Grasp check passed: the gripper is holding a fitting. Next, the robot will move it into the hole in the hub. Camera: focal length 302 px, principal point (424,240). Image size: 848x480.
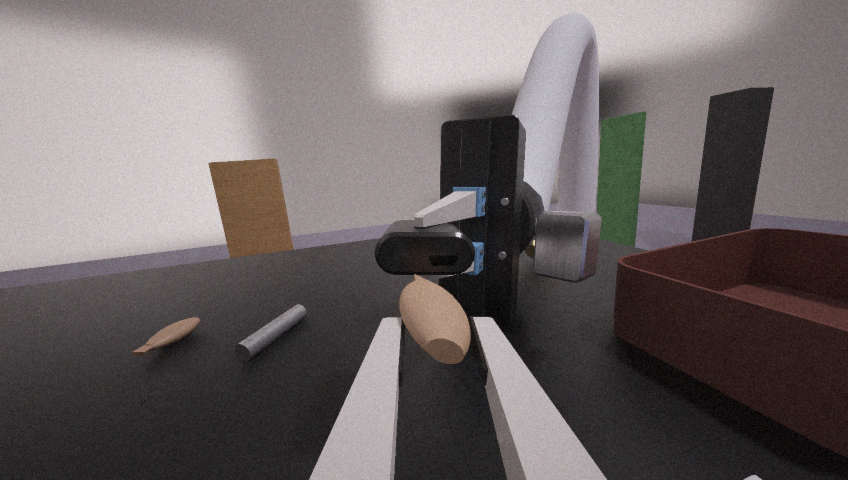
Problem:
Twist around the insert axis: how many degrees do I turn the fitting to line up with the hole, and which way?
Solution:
27°, counterclockwise
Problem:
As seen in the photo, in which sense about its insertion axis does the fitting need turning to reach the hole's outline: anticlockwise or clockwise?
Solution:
anticlockwise
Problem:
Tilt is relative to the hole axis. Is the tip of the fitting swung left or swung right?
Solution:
It's swung left.
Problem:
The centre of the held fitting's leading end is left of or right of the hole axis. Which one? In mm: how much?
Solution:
8.7 mm left
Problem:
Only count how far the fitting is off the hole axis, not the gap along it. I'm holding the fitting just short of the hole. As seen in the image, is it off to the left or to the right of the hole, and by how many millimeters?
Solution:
To the left, 8.7 mm
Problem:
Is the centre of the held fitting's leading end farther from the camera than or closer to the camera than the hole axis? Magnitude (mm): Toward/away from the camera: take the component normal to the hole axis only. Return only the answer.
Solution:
5.8 mm farther
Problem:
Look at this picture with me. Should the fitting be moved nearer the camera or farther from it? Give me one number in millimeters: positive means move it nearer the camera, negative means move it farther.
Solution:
+5.8 mm
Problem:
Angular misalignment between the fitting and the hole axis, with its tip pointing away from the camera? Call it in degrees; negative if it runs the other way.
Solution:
-2
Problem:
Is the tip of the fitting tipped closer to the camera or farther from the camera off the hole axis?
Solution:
Closer
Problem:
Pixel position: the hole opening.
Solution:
(443,260)
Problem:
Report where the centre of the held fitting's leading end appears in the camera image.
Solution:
(424,282)
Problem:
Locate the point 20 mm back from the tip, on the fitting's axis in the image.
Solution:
(430,303)
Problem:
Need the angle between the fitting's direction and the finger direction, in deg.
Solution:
13
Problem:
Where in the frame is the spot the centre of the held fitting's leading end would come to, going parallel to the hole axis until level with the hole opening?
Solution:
(423,281)
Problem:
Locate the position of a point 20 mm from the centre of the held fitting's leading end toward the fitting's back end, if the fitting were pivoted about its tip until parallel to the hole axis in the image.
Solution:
(426,302)
